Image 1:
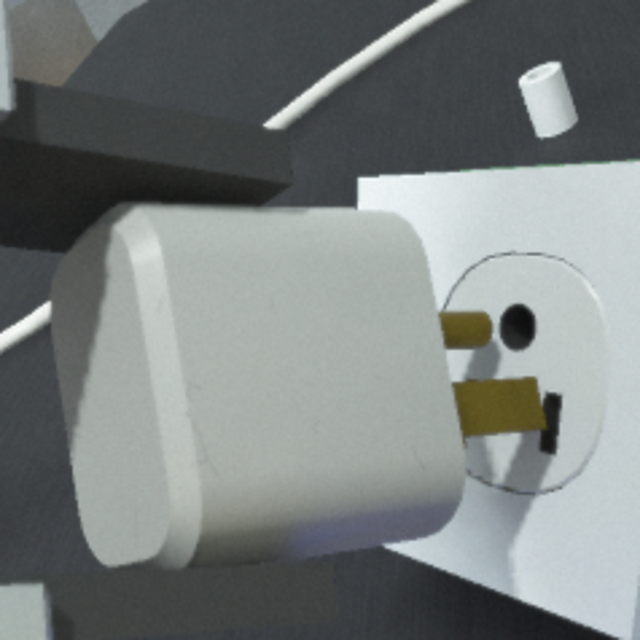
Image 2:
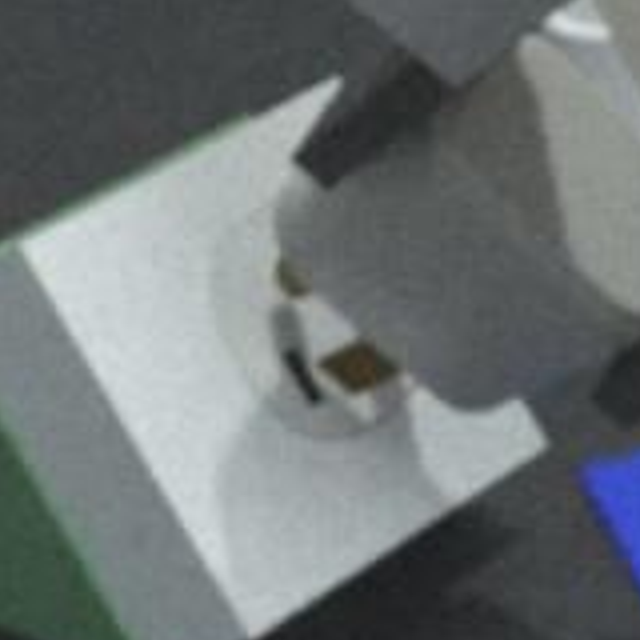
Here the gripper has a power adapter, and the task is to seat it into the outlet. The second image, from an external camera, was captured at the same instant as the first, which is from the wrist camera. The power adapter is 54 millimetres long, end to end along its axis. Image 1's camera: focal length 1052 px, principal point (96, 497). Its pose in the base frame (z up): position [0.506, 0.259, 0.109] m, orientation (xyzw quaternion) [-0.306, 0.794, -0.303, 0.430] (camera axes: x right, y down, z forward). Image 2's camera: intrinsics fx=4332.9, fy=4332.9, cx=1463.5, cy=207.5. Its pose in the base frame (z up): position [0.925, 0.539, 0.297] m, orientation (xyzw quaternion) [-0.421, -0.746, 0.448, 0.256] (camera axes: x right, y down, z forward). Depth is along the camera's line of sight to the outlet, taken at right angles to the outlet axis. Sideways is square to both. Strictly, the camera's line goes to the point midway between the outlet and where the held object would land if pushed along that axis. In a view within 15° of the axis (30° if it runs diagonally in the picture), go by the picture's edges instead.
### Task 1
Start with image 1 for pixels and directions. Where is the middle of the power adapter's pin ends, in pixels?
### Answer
(490, 375)
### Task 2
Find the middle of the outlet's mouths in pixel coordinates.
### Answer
(513, 374)
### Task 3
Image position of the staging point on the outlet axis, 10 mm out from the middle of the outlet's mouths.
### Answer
(453, 380)
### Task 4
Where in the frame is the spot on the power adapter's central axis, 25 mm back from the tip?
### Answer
(330, 385)
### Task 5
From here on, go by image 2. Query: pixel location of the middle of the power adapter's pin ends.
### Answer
(327, 314)
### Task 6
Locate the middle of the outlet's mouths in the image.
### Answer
(319, 318)
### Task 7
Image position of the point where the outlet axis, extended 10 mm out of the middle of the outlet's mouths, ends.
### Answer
(364, 296)
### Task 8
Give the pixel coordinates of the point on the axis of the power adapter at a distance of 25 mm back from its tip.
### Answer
(443, 253)
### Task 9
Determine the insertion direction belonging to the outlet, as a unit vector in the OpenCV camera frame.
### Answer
[-0.72, 0.28, 0.64]
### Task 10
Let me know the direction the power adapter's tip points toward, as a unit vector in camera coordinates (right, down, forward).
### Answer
[-0.71, 0.30, 0.63]
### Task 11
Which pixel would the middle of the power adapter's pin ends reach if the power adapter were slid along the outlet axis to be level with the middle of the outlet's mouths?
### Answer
(313, 320)
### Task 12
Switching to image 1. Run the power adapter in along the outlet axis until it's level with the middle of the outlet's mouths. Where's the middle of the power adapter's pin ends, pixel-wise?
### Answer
(507, 373)
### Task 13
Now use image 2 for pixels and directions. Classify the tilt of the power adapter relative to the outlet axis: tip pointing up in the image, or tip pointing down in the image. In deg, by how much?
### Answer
1.5° down
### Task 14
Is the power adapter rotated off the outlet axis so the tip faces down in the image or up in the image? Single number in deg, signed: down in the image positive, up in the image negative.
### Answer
1.5
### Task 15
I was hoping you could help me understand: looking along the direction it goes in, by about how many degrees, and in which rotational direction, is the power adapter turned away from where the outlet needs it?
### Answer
21.7° counterclockwise
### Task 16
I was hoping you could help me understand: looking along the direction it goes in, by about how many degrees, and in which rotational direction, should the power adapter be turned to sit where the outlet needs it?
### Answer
21.7° clockwise
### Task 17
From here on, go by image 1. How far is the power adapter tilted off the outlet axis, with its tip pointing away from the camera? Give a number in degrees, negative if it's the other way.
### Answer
0.7
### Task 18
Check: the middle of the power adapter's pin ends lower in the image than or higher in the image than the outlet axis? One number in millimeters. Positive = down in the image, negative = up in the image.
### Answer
-0.2
